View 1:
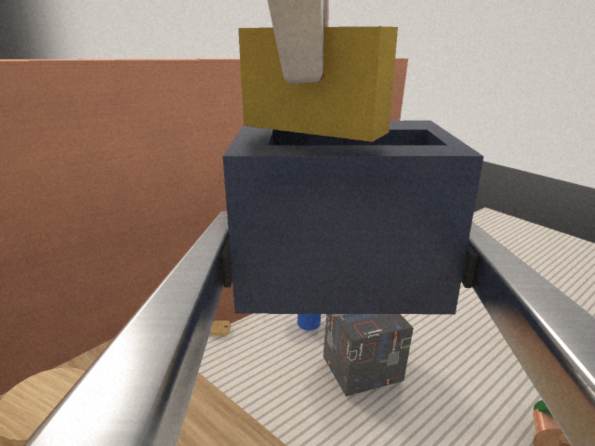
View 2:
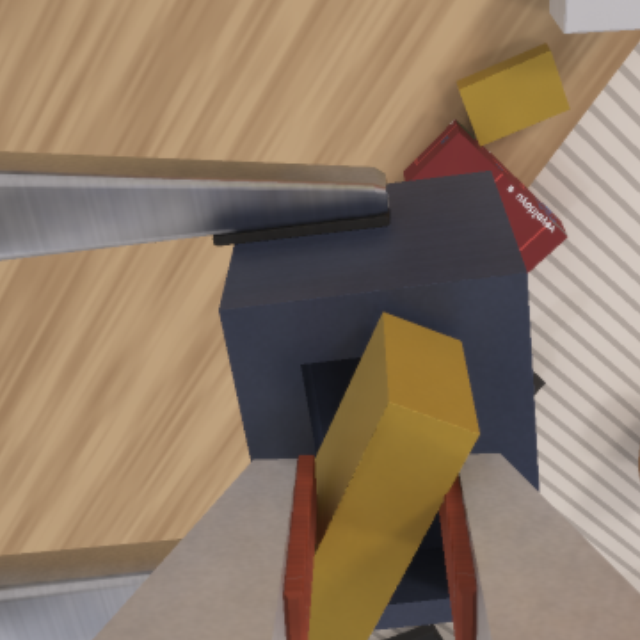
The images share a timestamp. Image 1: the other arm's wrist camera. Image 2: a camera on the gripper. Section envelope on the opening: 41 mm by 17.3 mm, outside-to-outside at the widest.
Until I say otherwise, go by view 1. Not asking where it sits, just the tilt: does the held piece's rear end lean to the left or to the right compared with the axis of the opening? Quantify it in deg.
0°

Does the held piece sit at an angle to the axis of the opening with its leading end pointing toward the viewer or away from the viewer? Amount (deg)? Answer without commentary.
0°

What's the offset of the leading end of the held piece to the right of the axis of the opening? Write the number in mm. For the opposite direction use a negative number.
-9.8

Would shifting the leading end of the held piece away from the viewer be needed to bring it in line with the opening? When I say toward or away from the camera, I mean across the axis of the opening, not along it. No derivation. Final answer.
yes

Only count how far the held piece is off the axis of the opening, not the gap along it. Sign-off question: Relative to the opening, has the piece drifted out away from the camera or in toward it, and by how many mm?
In toward the camera, 1.9 mm

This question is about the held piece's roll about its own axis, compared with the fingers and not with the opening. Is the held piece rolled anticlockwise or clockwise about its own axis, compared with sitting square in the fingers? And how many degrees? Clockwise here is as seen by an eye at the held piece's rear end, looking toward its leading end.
24° clockwise

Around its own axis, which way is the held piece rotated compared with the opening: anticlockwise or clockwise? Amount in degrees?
30° clockwise

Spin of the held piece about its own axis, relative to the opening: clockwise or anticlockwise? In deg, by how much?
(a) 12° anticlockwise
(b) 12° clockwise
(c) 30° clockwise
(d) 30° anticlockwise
c
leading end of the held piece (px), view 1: (313, 129)
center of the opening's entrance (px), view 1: (353, 136)
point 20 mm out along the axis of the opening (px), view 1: (357, 50)
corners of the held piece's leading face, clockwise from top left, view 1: (243, 125), (267, 118), (389, 132), (372, 142)
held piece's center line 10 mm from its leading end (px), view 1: (314, 86)
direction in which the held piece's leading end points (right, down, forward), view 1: [0.00, 0.92, 0.40]
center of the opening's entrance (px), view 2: (385, 488)
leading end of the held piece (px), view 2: (369, 436)
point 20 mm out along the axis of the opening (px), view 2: (390, 580)
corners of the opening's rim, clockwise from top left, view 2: (300, 364), (434, 348), (460, 597), (343, 609)
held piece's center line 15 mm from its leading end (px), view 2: (371, 501)
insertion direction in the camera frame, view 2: [-0.01, -0.51, 0.86]
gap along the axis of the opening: 2.2 mm
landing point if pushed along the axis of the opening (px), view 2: (368, 427)
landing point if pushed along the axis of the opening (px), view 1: (313, 137)
